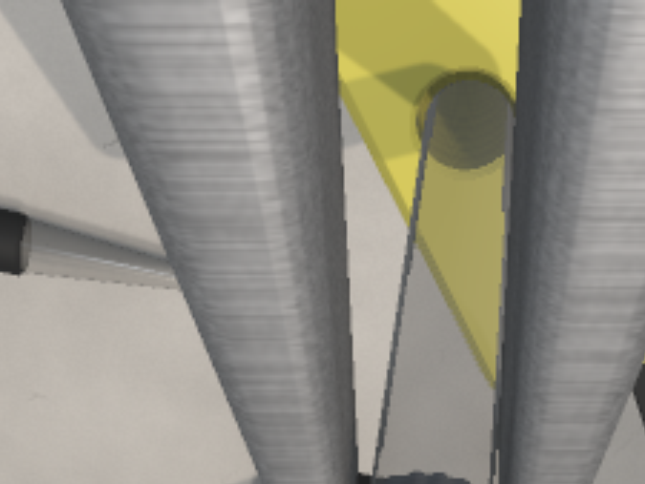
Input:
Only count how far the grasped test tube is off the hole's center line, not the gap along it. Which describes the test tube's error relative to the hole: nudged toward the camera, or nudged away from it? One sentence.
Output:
It's nudged toward the camera.
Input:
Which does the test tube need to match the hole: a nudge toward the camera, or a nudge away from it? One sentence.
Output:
It needs a nudge away from the camera.
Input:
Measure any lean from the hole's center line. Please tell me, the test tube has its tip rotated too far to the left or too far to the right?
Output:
Too far to the right.
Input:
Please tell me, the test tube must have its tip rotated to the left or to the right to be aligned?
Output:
To the left.
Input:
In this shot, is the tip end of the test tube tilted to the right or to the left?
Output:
It's tilted to the right.
